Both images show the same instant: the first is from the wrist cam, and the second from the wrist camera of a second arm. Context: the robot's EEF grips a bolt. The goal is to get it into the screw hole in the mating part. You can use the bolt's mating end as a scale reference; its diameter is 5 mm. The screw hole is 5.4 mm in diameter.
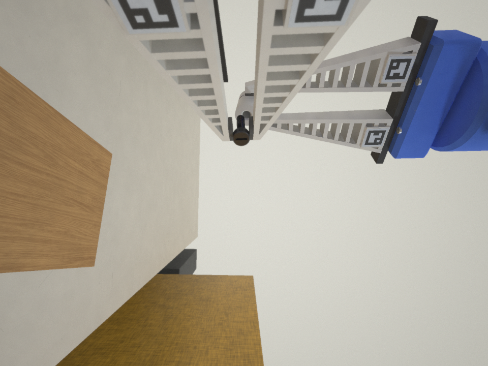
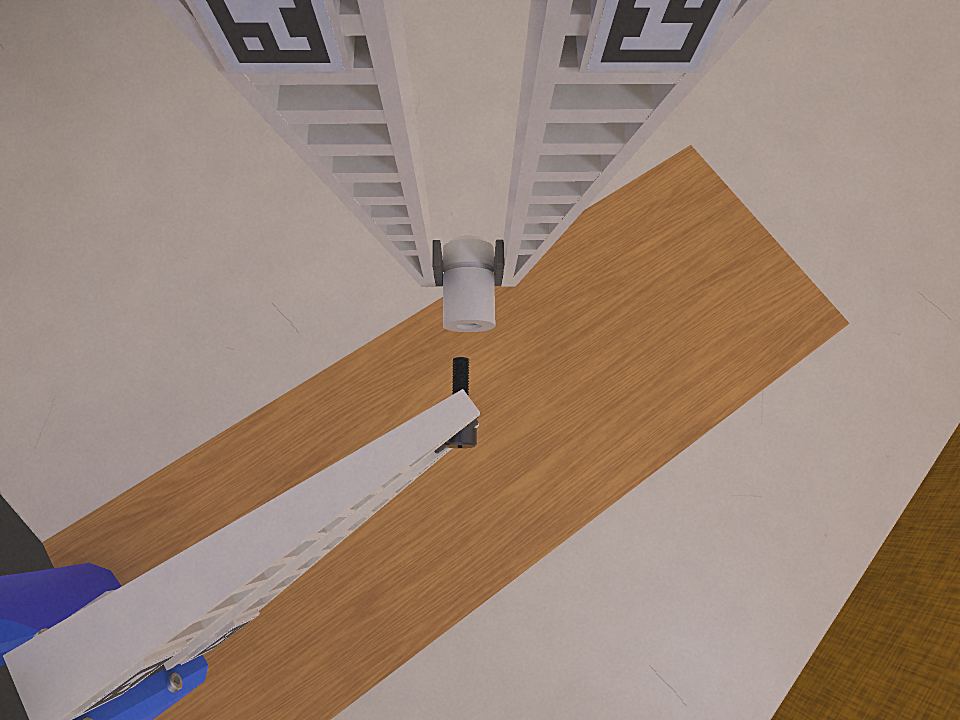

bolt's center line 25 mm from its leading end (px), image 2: x=459, y=445
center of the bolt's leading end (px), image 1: x=240, y=118
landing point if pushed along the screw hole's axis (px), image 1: x=242, y=111
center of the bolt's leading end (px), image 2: x=461, y=359
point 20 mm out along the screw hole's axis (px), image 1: x=243, y=130
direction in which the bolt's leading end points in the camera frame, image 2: [0.00, -0.95, 0.30]
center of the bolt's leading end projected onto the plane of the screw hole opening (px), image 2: x=460, y=328
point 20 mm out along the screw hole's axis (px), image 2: x=469, y=395

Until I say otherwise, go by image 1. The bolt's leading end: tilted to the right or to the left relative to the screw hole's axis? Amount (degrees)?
left, 7°

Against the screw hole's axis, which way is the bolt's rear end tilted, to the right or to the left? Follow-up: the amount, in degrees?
right, 7°
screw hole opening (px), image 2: x=469, y=326

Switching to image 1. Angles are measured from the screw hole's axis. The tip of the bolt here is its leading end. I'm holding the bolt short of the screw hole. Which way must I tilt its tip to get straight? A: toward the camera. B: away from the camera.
A

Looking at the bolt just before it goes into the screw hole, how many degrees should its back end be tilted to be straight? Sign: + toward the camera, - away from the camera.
-3°
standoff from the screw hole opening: 9.1 mm

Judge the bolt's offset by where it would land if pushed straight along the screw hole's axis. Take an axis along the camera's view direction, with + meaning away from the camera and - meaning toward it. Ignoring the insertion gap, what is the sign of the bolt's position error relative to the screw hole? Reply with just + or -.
-

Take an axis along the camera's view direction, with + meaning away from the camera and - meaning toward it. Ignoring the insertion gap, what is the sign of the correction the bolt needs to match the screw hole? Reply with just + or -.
+
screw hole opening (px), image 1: x=246, y=115
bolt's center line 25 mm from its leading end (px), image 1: x=241, y=138
